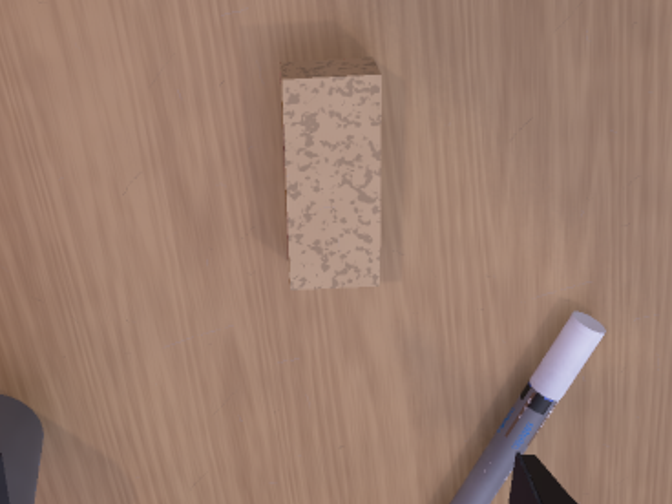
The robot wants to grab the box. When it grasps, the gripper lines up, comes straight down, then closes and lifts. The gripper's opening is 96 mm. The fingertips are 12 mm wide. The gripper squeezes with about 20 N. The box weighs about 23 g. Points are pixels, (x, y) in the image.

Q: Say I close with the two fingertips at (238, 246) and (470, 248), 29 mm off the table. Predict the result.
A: The fingers miss it, and close on air.
